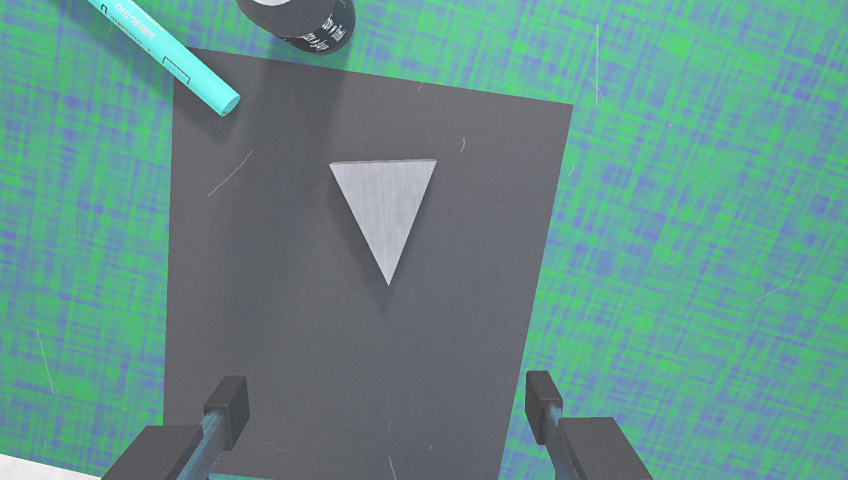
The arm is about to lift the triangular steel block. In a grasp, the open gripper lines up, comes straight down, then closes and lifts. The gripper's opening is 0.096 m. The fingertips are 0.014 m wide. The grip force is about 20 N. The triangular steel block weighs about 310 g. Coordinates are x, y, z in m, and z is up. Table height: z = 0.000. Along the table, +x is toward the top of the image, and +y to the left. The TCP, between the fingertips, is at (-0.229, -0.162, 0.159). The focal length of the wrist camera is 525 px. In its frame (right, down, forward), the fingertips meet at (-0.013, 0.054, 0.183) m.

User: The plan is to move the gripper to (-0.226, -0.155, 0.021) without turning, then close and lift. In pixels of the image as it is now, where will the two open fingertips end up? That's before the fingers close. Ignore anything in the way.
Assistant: (305, 271) and (465, 269)

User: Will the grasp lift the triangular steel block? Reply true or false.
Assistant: false
